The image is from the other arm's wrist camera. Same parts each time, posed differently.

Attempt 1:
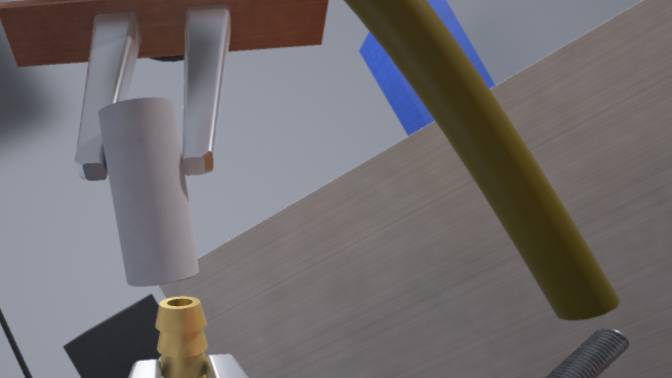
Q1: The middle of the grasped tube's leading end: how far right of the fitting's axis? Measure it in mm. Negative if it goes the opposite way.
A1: -3.2
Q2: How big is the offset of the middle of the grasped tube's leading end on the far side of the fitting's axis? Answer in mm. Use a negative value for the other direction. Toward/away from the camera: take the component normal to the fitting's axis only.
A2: -2.9
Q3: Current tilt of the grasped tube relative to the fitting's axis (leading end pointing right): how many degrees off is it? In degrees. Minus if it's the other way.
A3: 5.3

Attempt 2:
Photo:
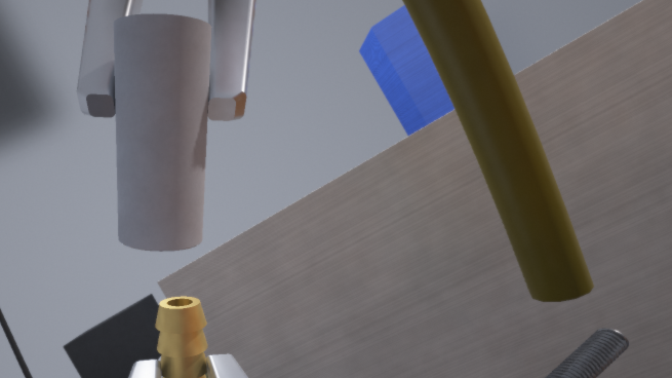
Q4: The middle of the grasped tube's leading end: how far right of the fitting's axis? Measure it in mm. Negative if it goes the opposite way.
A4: -3.1
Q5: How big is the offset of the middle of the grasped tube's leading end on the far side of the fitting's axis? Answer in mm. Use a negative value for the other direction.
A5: -12.5
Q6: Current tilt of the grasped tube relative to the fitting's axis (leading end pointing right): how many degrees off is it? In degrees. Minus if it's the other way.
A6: -4.4

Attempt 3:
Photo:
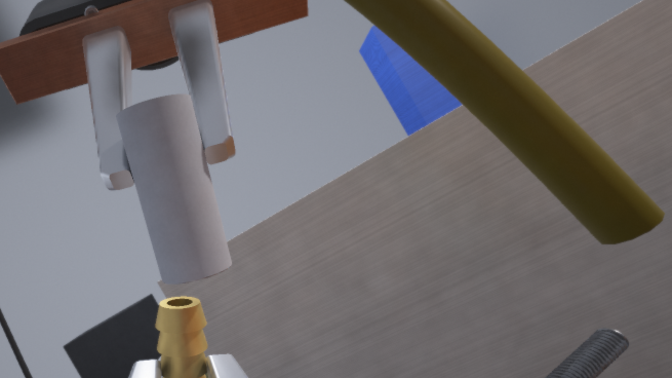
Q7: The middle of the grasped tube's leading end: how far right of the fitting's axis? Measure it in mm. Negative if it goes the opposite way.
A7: 4.1
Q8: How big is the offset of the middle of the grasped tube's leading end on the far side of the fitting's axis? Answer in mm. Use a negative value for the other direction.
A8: -2.1
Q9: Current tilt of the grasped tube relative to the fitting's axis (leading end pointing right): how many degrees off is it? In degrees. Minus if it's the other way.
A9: 11.8

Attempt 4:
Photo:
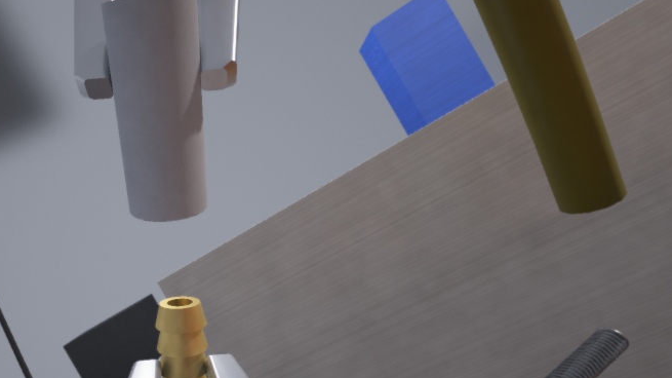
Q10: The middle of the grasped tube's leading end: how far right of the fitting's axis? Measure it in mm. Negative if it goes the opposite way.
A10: -1.1
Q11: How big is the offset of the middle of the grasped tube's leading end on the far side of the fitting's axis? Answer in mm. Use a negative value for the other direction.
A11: -5.7
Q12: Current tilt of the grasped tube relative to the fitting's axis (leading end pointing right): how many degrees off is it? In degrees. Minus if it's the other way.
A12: 1.7
